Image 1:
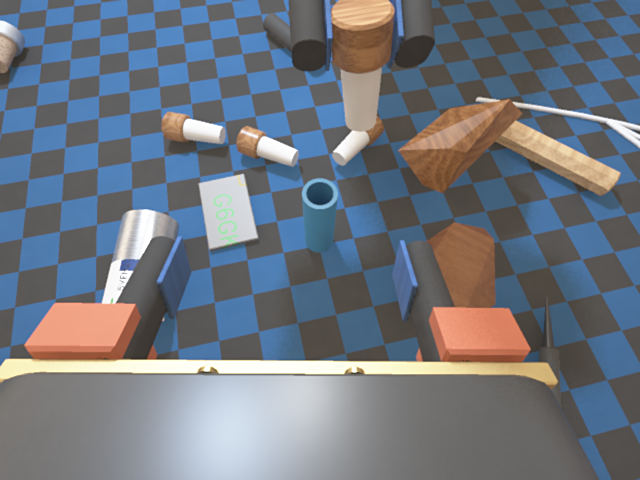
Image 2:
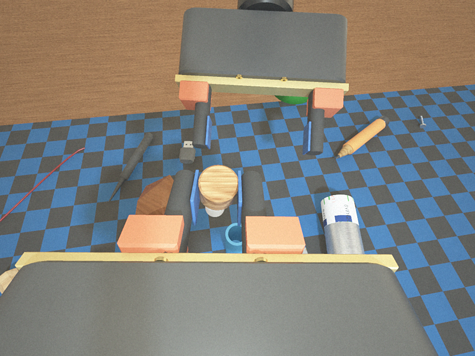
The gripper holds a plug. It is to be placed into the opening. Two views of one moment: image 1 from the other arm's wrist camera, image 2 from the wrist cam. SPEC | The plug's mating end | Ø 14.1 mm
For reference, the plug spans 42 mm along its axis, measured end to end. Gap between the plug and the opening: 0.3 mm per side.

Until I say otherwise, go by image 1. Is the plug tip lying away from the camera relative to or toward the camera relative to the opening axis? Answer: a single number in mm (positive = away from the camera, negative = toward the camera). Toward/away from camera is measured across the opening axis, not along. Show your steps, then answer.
Image 1: tip at (360,121), opening at (319,193)
Image 2: tip at (214,207), opening at (237,234)
Let g be the gap along the axis, d the offset away from image 1's camera, and s the offset to the right in image 1
s ≈ 15.7 mm
In image 1 it looks 28.9 mm out along the axis: 0.54 g + 0.84 d - 0.06 s = 28.9
In image 2 it looks 14.6 mm out along the axis: 0.31 g - 0.95 d + 0.05 s = 14.6
Solving: g = 51.7 mm, d = 2.3 mm
Answer: 2.3
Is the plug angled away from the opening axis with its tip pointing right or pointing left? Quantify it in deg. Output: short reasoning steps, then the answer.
Tip at (360,121)
30 mm back along its center line: (361,48)
If it were straight, that would be at (371,54)
The difference has a component of 10.2 px left
At about 3.05 px/mm, that's 10.2 / 3.05 = 3.3 mm
Its top leans asin(3.3 / 30) = 6° that way, so its tip points right
Answer: 6 degrees right
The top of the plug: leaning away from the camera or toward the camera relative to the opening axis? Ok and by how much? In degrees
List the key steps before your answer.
If it were straight, the plug would be seen about 44° from end-on
It's seen about 49° from end-on
Its top leans 49 - 44 = 5° away from the camera, so its tip points toward the camera
Answer: 5 degrees away
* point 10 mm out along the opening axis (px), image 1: (320,182)
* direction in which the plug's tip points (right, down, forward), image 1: [0.09, 0.50, 0.86]
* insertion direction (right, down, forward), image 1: [-0.01, 0.40, 0.92]
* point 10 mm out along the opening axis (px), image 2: (237,229)
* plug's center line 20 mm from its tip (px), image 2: (216,197)
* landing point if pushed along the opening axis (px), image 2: (217,233)
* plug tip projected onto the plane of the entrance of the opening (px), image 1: (349,192)
